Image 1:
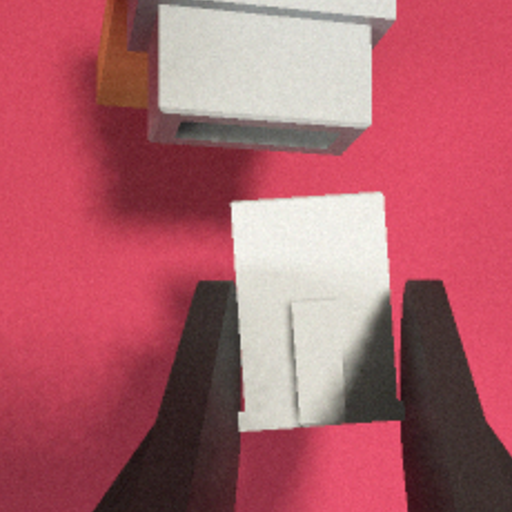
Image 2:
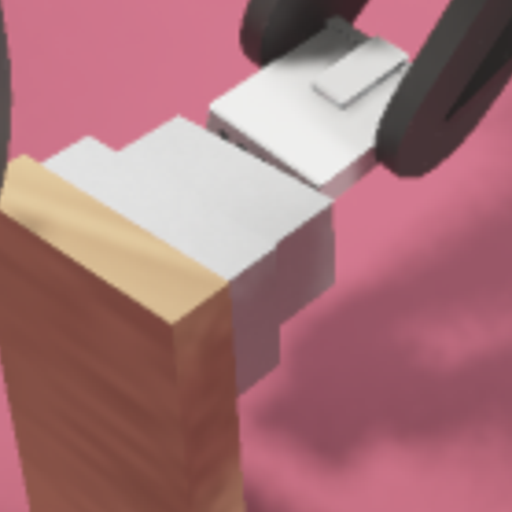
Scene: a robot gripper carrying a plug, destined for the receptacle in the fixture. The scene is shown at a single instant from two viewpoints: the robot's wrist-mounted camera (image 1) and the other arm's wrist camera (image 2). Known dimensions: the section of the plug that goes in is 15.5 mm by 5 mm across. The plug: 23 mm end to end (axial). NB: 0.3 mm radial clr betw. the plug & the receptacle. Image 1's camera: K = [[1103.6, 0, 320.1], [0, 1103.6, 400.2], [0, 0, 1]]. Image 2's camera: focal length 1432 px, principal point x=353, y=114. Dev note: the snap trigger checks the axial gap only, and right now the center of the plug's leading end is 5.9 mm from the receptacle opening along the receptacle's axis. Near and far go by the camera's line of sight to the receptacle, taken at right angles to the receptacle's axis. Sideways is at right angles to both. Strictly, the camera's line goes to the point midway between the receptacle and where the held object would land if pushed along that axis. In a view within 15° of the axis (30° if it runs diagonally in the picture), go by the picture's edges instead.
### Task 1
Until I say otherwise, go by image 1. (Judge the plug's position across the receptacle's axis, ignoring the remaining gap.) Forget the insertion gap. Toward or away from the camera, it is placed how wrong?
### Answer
Too far away from the camera
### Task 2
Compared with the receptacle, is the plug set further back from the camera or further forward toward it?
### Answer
Further back
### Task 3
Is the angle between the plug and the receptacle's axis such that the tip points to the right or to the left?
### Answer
left
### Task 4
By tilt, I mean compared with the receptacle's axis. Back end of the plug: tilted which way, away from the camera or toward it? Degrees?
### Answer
Away from the camera, 3°
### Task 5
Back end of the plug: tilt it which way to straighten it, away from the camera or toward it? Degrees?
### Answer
Toward the camera, 3°
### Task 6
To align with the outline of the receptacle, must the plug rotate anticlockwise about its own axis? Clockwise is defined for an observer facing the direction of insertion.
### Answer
no
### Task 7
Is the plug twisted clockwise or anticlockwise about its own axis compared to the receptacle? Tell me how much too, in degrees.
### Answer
anticlockwise, 13°
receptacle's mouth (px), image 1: x=257, y=135
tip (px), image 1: x=306, y=200
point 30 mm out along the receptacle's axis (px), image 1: x=257, y=432
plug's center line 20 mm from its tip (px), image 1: x=320, y=393
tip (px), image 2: x=259, y=161
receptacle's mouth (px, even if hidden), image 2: x=258, y=196
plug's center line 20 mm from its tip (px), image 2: x=370, y=81
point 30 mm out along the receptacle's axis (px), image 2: x=442, y=70
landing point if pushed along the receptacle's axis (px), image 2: x=219, y=188
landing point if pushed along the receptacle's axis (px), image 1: x=306, y=144
